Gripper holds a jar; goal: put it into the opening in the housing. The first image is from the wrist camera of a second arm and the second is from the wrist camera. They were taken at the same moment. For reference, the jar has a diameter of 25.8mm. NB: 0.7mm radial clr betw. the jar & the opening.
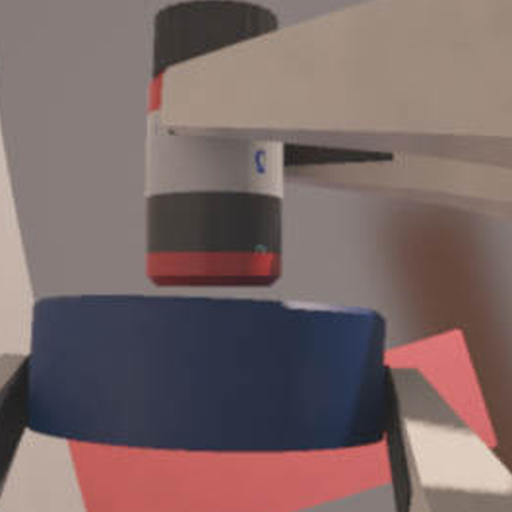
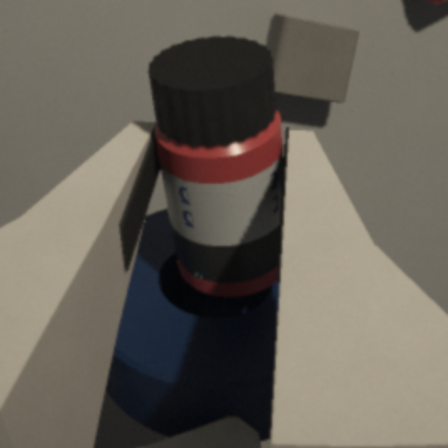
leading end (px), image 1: (213, 286)
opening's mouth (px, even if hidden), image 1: (202, 310)
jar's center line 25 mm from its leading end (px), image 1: (214, 155)
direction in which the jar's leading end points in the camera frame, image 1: [0.01, 0.99, -0.12]
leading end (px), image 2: (235, 264)
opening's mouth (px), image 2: (215, 277)
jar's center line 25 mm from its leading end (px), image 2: (224, 176)
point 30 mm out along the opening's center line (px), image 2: (213, 174)
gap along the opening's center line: 4.8 mm
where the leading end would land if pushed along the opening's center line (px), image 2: (236, 279)
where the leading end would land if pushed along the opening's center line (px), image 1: (212, 312)
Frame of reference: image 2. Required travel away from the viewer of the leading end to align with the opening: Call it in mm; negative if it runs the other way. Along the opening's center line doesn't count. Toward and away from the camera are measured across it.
0.7
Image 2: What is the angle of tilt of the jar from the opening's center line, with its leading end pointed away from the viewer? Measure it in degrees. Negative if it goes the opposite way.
-1
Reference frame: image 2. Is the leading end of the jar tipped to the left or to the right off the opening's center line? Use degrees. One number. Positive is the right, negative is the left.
5
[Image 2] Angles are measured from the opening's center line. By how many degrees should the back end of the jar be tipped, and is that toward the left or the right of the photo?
5°, toward the right.
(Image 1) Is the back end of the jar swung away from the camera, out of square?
No
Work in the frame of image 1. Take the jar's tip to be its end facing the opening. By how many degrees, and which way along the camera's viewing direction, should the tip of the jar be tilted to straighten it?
5° toward the camera
